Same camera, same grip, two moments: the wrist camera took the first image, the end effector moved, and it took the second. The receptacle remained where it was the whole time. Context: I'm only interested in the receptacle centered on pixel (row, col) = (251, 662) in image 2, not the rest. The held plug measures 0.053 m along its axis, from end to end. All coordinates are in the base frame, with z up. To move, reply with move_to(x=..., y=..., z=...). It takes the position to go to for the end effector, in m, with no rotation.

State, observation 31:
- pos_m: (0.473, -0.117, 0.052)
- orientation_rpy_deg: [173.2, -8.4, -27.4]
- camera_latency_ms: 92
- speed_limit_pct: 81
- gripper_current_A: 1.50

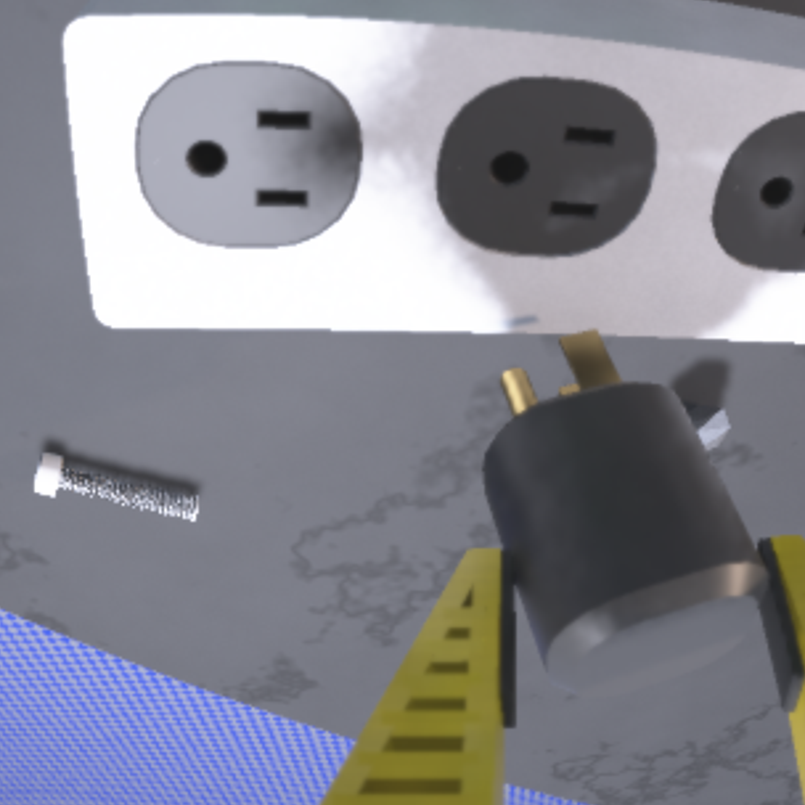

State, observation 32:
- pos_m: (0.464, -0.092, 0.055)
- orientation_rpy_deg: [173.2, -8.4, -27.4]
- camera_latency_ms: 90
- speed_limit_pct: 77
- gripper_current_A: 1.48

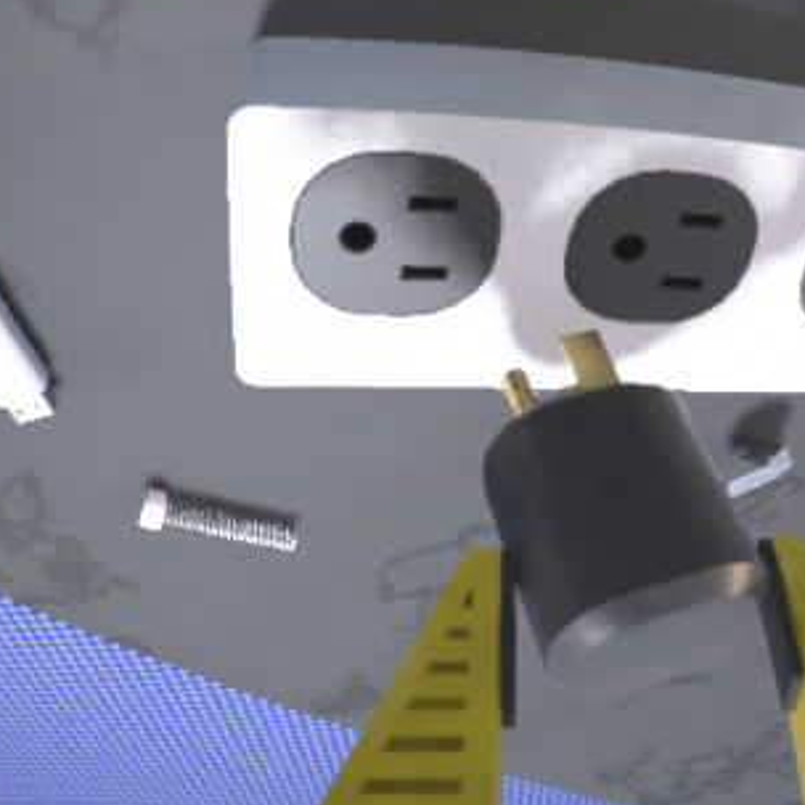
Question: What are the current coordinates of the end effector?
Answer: (0.464, -0.092, 0.055)
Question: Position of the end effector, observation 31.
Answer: (0.473, -0.117, 0.052)
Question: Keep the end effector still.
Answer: move_to(x=0.464, y=-0.092, z=0.055)
